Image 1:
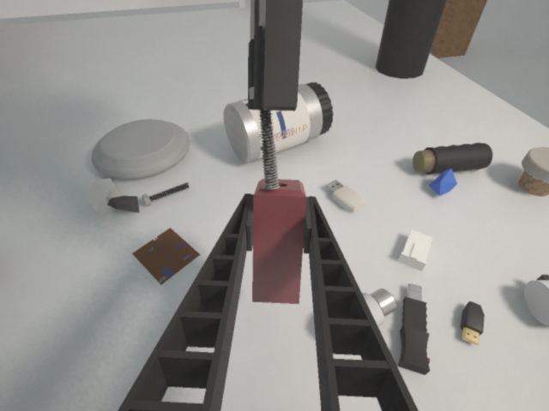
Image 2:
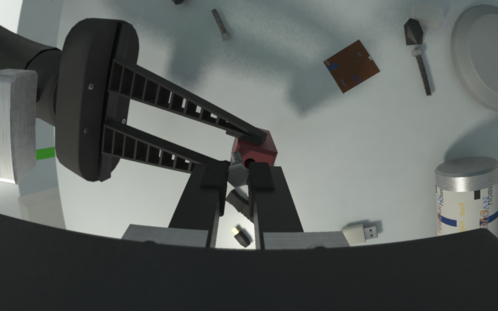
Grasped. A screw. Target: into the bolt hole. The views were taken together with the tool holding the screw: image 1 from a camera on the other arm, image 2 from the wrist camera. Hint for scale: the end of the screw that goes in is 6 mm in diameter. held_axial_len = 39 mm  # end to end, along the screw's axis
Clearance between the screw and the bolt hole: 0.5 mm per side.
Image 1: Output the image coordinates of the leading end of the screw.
x=272, y=187
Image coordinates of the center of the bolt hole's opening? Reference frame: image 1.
x=279, y=184
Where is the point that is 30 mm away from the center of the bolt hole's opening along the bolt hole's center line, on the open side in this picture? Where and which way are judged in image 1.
x=282, y=113
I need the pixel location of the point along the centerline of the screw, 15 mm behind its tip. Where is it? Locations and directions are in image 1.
x=268, y=151
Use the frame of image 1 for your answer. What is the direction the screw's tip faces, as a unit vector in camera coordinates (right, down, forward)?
[0.09, 0.96, 0.28]
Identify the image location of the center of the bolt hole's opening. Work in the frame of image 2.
x=249, y=163
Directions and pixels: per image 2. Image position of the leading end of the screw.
x=236, y=156
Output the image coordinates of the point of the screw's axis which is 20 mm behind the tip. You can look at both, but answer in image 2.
x=237, y=165
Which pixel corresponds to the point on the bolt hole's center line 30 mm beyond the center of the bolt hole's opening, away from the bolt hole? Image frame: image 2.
x=251, y=186
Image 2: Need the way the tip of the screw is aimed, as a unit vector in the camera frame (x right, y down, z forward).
[-0.07, -0.23, 0.97]
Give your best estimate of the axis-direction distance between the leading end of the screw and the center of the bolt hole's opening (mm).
1
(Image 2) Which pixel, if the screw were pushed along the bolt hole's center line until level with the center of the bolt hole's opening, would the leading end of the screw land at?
x=236, y=155
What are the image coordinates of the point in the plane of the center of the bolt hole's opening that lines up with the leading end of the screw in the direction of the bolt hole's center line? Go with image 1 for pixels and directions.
x=272, y=189
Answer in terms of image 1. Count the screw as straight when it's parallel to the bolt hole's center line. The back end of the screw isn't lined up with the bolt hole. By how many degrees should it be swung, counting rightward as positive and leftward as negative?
+7.0°
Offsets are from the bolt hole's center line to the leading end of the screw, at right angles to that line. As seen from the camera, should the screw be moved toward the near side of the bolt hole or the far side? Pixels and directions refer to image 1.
far
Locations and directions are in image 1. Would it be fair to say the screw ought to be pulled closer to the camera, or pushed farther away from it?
pushed
